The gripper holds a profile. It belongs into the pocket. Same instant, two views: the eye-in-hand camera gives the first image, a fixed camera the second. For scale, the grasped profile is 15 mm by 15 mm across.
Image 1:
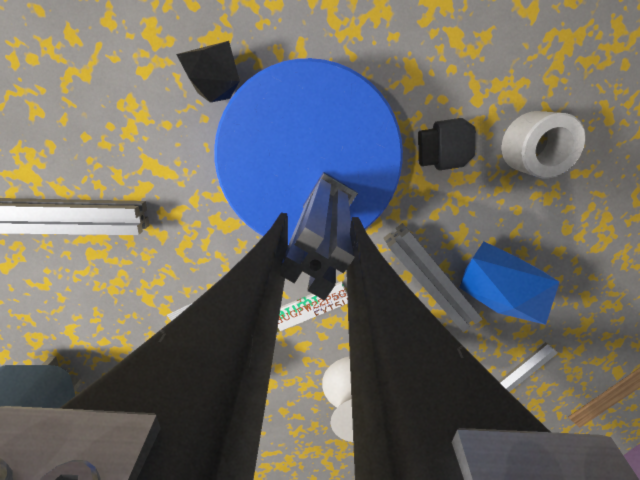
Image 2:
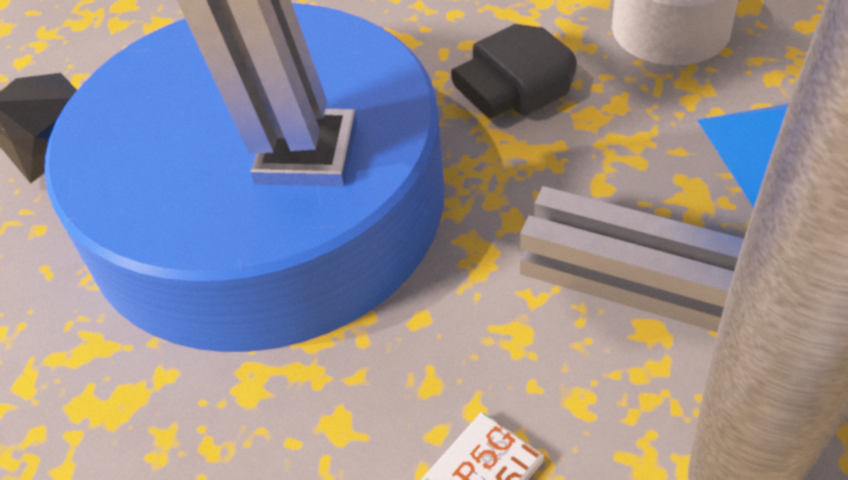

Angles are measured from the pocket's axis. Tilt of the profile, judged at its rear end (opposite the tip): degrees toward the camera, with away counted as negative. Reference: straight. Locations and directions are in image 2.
-3°
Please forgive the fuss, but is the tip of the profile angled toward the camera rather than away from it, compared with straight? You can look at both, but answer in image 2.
Yes
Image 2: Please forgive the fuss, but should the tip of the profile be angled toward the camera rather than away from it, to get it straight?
No
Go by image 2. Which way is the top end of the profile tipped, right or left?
It's tipped left.
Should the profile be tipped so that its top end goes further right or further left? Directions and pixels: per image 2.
right
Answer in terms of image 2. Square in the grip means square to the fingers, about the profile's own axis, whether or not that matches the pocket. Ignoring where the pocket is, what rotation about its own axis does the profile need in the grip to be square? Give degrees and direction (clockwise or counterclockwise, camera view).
28° counterclockwise
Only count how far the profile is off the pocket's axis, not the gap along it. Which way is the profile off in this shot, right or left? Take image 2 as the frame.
It's off to the left.
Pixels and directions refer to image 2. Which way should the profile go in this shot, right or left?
It should go right.
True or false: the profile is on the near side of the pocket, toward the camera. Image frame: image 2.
False
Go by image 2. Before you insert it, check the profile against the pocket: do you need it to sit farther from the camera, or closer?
Closer
